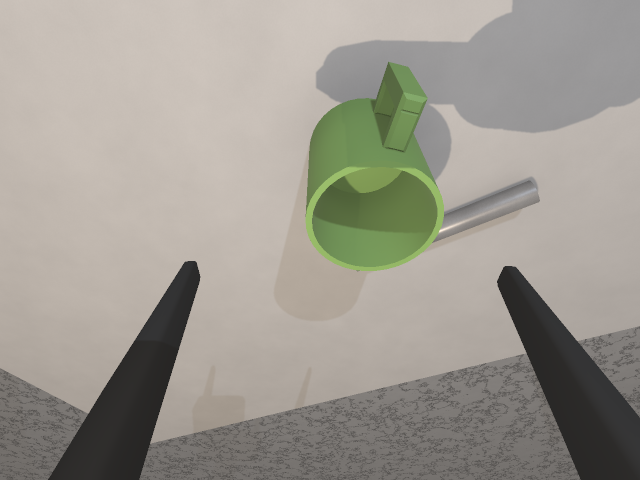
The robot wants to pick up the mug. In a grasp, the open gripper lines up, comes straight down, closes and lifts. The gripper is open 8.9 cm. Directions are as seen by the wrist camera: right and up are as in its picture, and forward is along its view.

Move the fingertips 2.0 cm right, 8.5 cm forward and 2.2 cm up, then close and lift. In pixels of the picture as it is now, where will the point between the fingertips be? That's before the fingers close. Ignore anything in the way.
(375, 215)

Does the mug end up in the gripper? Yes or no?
No

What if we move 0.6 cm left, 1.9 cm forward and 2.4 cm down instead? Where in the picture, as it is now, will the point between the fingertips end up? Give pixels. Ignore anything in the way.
(329, 337)

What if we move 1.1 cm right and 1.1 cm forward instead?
(379, 268)

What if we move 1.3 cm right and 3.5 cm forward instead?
(375, 264)

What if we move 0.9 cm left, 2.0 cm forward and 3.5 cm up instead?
(319, 164)
